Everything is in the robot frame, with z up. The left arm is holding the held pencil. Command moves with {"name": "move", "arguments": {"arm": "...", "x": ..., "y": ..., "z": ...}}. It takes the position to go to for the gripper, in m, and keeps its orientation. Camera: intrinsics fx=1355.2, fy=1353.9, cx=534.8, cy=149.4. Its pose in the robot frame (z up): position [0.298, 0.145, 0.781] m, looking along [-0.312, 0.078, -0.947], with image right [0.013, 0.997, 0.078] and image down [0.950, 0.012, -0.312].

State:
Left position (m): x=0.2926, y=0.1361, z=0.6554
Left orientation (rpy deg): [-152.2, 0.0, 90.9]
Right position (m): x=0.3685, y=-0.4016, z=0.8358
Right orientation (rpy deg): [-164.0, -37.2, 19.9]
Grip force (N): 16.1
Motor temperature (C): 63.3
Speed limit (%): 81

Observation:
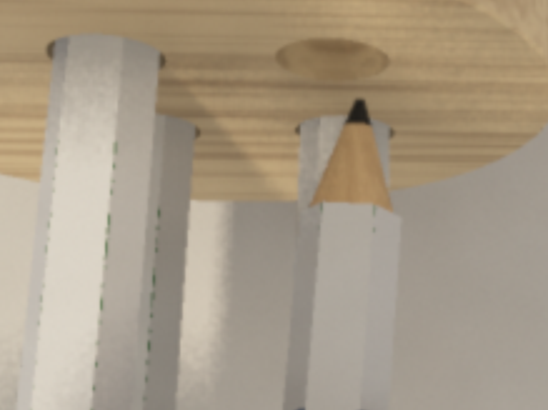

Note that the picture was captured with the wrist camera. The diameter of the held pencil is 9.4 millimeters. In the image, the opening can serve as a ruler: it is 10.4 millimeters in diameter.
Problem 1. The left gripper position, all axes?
x=0.2926, y=0.1361, z=0.6554
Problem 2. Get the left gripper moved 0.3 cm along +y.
{"name": "move", "arguments": {"arm": "left", "x": 0.2926, "y": 0.1391, "z": 0.6554}}
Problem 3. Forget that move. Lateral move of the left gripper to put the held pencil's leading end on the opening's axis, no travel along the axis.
{"name": "move", "arguments": {"arm": "left", "x": 0.2926, "y": 0.1339, "z": 0.6619}}
